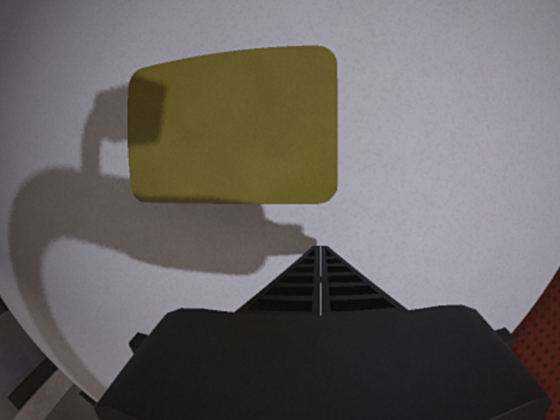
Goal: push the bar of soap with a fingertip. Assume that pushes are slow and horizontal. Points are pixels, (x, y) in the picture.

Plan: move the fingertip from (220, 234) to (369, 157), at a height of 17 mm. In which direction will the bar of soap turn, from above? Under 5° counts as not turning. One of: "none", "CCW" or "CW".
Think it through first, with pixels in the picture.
In the picture, it goes mostly right.
The center of mass is at (227, 128).
The push's line passes below the center of mass.
Pushing right, below the center of mass, turns it counterclockwise.
Answer: CCW
